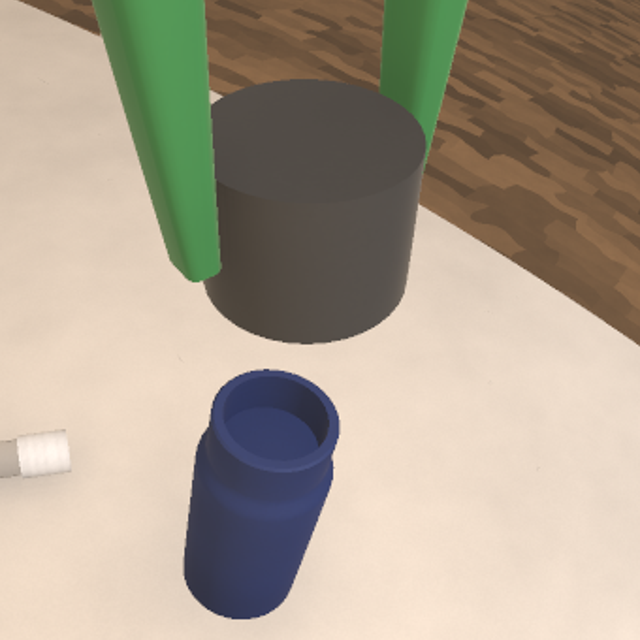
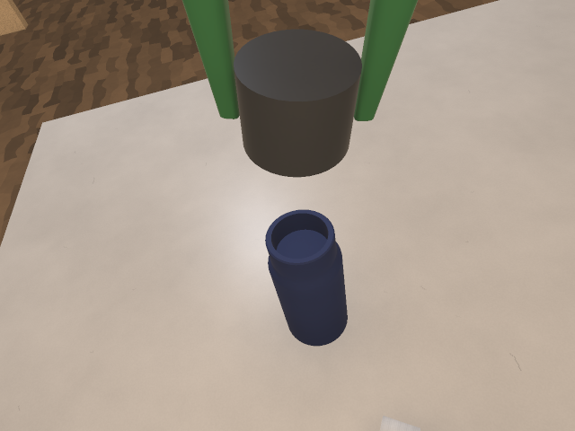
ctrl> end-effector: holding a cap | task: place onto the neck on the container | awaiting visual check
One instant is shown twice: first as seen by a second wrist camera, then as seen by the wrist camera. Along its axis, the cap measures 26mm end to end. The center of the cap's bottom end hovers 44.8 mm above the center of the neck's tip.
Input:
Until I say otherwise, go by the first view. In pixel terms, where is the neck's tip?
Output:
(276, 416)
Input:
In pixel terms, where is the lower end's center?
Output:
(304, 270)
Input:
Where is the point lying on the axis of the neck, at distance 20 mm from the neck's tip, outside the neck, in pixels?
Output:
(292, 351)
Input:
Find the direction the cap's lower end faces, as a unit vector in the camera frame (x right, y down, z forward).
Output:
[0.00, 0.60, 0.80]
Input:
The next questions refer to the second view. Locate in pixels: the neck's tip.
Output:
(299, 234)
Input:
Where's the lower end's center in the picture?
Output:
(296, 138)
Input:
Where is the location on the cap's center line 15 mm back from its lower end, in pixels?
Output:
(296, 98)
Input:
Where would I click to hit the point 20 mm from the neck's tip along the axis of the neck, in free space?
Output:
(292, 200)
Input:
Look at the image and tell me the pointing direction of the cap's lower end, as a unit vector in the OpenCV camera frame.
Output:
[0.00, 0.60, 0.80]
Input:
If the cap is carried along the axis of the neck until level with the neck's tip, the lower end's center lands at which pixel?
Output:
(311, 228)
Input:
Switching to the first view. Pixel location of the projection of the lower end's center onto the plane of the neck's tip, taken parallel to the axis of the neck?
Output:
(265, 435)
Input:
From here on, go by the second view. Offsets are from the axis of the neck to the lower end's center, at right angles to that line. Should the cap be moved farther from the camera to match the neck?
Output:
No
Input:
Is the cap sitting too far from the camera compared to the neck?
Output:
Yes
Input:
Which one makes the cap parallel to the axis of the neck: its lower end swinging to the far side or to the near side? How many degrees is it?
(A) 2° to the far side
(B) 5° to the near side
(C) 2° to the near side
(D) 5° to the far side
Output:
B
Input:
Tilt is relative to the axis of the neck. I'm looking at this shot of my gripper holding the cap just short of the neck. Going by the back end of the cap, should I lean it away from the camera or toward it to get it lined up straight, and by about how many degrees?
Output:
Away from the camera, 5°
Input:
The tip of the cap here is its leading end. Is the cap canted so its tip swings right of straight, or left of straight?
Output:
Left
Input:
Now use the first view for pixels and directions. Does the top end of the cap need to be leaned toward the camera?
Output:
No
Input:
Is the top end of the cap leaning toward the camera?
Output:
Yes
